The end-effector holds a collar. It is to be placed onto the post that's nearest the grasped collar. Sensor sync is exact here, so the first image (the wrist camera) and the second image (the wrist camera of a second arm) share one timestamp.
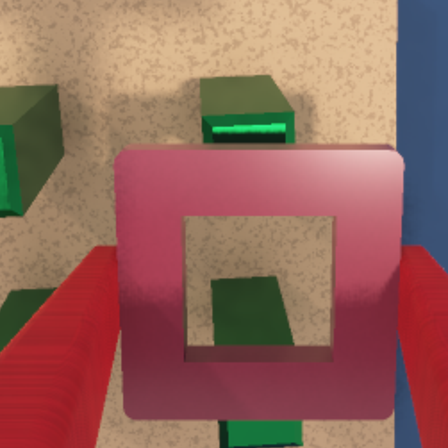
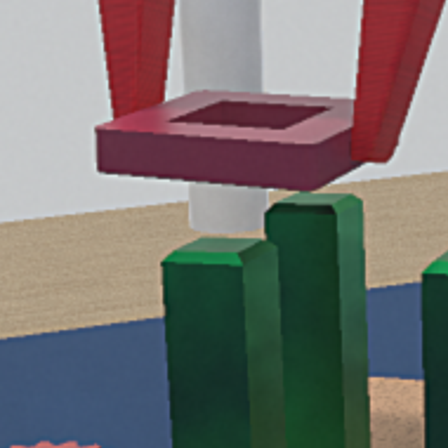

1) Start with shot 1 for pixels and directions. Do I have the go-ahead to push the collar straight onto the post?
Not yet. Tilt the collar's tail end 4 deg right and 3 deg down in the image, pivoting on its leading end. Turn it 2 deg counterclockwise, as seen from its tail end. Shift the collar 16.2 mm up in the image. Then slide it straight on.
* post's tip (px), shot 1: (250, 161)
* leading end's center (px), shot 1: (258, 276)
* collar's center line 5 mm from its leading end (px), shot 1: (258, 285)
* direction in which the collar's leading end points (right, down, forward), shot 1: [0.00, -0.27, 0.96]
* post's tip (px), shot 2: (219, 244)
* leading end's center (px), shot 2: (251, 158)
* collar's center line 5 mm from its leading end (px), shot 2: (251, 131)
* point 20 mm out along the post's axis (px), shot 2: (213, 131)
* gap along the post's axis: 12.8 mm
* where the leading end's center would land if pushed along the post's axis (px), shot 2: (254, 226)
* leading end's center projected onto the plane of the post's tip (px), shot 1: (254, 254)
